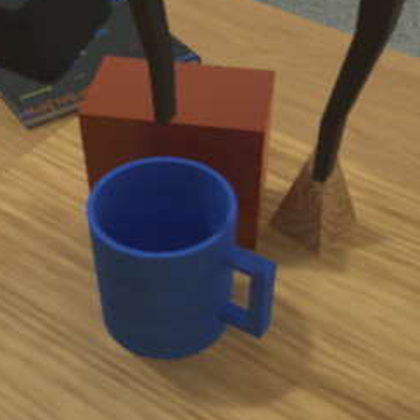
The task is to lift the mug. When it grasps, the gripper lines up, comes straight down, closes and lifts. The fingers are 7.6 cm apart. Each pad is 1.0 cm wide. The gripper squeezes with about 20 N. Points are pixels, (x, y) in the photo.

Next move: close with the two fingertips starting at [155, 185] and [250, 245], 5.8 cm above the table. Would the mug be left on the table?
Yes.
